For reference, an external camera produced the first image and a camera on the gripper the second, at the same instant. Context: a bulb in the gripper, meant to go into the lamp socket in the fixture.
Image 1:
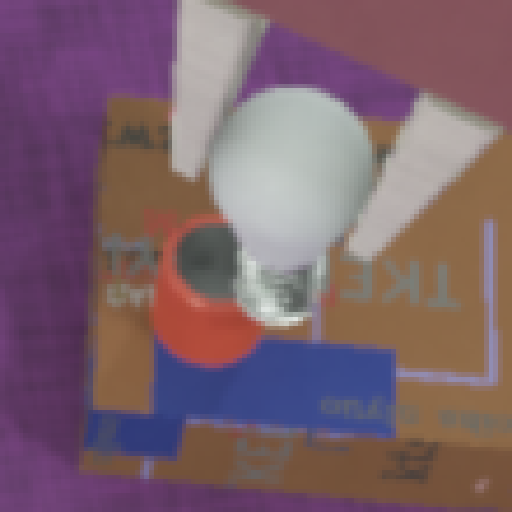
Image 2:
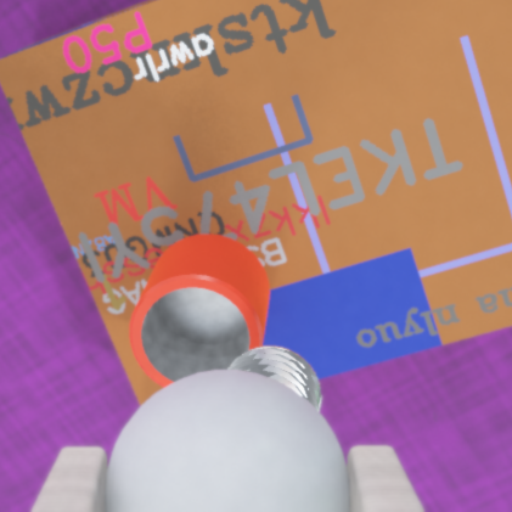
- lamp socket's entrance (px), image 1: (220, 261)
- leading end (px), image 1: (276, 295)
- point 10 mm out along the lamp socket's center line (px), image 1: (229, 223)
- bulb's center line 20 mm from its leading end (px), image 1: (288, 198)
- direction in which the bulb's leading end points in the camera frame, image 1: [0.04, 0.70, 0.71]
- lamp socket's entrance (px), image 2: (195, 338)
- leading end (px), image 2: (272, 391)
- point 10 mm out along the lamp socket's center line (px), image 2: (183, 377)
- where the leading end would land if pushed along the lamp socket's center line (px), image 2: (274, 375)
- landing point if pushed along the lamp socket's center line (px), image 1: (272, 310)

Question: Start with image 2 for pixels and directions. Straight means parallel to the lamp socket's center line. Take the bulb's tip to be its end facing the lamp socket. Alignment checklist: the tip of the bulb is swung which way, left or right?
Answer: right

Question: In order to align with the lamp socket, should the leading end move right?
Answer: no

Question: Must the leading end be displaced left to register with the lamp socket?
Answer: yes

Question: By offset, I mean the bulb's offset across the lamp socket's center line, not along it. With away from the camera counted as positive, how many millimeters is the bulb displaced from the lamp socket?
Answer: 3 mm

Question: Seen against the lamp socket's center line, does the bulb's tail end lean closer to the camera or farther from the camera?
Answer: closer

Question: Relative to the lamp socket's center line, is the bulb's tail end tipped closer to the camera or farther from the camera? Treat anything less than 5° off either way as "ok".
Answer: closer

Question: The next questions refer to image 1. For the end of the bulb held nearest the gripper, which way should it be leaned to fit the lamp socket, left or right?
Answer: right

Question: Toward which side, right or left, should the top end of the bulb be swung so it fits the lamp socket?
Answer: right
